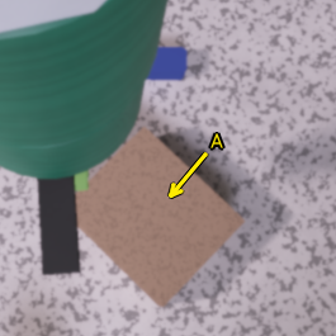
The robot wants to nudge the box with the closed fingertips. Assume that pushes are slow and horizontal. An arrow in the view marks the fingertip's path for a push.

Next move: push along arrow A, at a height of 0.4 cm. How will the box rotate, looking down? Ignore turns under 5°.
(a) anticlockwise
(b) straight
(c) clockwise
b
